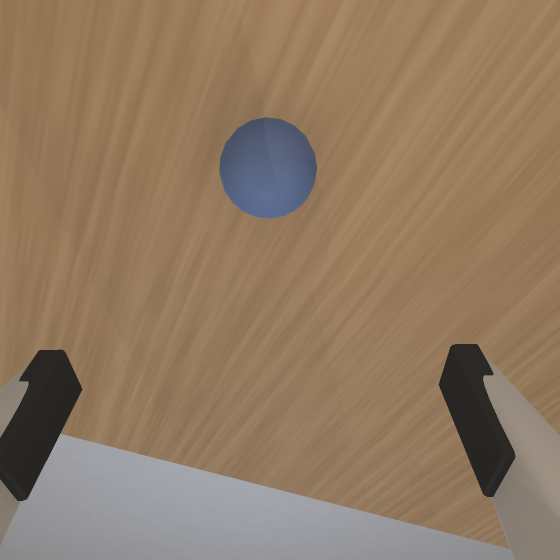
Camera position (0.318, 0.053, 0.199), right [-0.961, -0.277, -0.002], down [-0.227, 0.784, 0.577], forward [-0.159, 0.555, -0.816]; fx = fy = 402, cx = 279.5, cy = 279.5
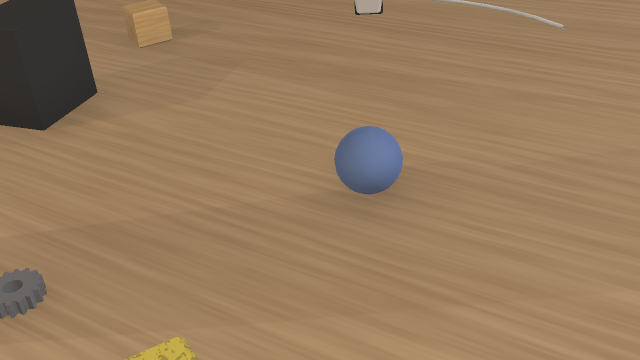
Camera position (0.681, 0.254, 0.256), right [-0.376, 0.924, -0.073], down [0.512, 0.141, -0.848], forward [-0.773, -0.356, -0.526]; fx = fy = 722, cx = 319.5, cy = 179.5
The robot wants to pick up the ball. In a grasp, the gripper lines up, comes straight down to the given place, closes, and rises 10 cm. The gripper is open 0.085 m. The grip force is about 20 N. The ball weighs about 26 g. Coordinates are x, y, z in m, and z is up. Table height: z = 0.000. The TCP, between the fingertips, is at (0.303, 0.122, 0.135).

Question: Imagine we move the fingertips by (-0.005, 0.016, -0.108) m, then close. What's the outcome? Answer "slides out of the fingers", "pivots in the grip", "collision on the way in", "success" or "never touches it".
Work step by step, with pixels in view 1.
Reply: Open fingertips: (181, 220) and (360, 217)
Their height above the table: 0.026 m
Way in: clear.
The fingers overlap it by 0.009 m from their tips.
They meet a corner or a slope.
That's too steep for friction to hold.
Answer: slides out of the fingers

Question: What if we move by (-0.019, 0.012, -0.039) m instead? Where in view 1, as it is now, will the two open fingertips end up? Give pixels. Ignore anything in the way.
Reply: (184, 316) and (437, 312)

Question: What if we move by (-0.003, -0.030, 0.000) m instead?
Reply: (90, 269) and (537, 262)

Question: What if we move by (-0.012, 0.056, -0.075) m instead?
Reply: (169, 331) and (351, 328)

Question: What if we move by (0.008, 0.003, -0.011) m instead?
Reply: (60, 339) and (395, 334)
